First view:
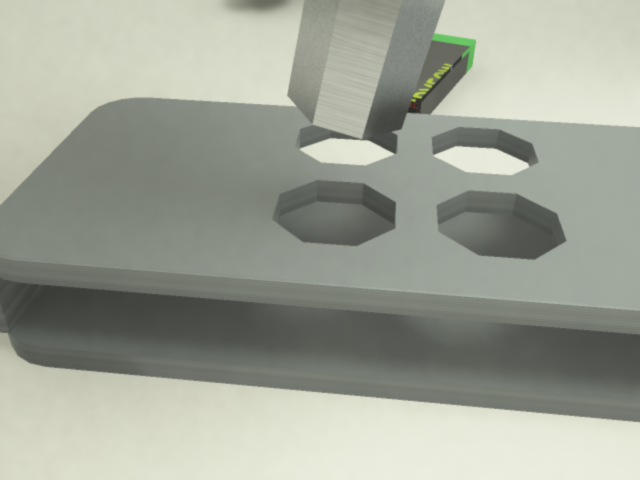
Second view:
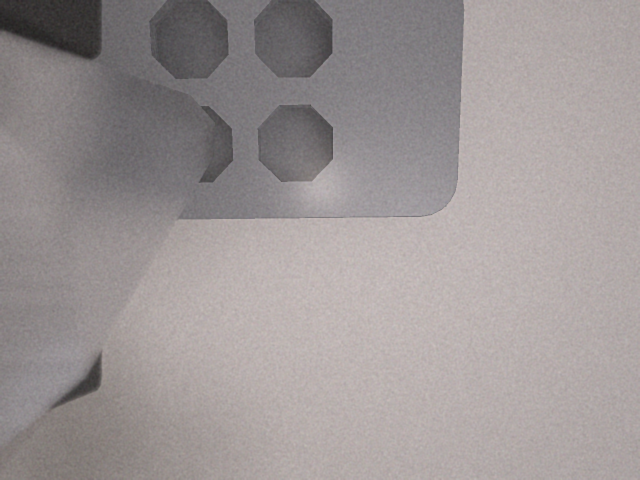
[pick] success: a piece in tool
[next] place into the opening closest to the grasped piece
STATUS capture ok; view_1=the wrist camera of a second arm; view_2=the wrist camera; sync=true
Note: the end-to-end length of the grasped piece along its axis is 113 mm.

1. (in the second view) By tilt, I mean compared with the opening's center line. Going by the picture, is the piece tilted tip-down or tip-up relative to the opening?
tip-up
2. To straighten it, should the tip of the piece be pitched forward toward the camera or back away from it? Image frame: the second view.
The tip should be pitched forward toward the camera.
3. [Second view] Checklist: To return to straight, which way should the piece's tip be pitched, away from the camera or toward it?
The tip should be pitched 13.8° toward the camera.
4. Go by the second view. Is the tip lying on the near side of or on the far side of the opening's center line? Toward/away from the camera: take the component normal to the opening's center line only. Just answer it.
near side
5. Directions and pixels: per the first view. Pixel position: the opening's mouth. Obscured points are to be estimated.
(335, 210)
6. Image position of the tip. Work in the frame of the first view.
(348, 99)
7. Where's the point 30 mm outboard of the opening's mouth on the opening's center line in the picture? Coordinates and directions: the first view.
(339, 90)
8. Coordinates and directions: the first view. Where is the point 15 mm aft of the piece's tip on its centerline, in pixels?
(365, 36)
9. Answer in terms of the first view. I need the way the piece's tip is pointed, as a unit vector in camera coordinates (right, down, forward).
[-0.19, 0.69, 0.70]
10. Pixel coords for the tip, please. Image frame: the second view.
(172, 135)
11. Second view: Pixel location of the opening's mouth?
(195, 144)
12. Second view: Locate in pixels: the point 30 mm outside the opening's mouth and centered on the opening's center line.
(164, 134)
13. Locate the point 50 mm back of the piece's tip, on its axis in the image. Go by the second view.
(131, 150)
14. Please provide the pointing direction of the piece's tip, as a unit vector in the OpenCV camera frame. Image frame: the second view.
[-0.19, -0.31, 0.93]
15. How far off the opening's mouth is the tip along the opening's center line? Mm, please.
28 mm
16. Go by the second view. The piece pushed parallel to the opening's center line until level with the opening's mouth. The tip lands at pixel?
(200, 145)
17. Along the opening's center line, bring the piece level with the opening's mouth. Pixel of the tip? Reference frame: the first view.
(343, 211)
